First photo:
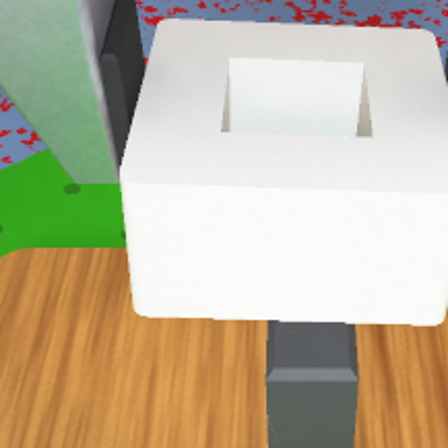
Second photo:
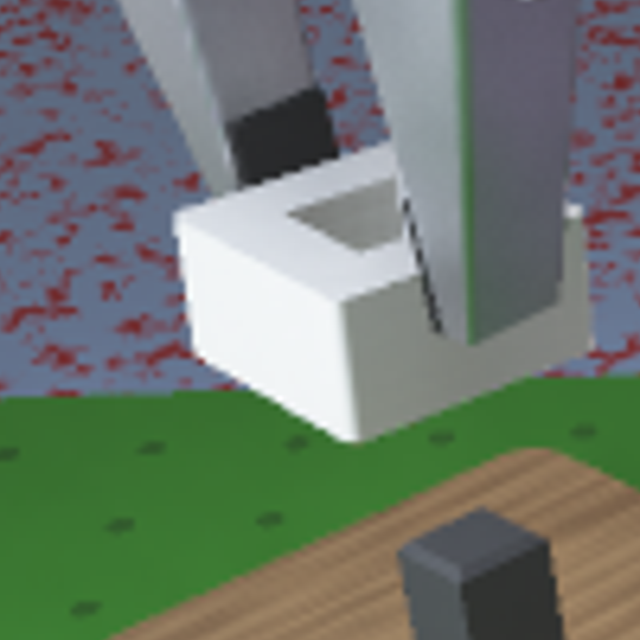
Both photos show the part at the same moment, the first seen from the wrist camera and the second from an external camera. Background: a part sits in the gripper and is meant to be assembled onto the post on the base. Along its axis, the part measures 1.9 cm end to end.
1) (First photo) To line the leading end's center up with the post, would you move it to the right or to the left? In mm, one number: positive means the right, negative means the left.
3.1
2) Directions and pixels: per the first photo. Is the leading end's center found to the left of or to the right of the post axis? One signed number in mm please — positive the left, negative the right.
3.1
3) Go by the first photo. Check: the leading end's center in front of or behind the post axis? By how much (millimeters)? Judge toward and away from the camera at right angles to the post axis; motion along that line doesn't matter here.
in front, 4.1 mm
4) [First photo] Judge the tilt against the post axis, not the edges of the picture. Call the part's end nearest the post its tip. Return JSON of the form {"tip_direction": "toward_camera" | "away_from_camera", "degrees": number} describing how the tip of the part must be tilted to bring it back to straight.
{"tip_direction": "away_from_camera", "degrees": 2.4}
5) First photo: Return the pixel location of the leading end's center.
(290, 222)
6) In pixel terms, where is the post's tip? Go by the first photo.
(311, 339)
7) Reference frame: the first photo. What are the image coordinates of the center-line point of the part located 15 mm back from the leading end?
(295, 124)
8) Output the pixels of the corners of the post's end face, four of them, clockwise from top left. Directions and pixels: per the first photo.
(275, 312), (346, 312), (350, 368), (274, 368)
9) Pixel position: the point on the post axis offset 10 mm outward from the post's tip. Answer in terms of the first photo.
(312, 294)
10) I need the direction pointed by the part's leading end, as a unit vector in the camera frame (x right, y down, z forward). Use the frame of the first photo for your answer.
[-0.05, 0.76, 0.64]
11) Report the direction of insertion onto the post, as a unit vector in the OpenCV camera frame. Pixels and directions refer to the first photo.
[0.00, 0.74, 0.68]
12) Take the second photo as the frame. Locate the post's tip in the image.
(471, 536)
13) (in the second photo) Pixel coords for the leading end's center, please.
(395, 351)
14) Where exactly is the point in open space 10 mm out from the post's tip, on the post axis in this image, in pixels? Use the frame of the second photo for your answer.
(459, 468)
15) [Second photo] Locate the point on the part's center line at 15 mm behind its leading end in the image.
(382, 242)
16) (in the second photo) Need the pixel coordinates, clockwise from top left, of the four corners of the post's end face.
(409, 540), (482, 506), (533, 532), (460, 568)
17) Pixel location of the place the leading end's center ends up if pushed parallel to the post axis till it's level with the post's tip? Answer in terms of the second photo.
(430, 541)
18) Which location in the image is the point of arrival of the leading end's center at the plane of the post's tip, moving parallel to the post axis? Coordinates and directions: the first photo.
(290, 359)
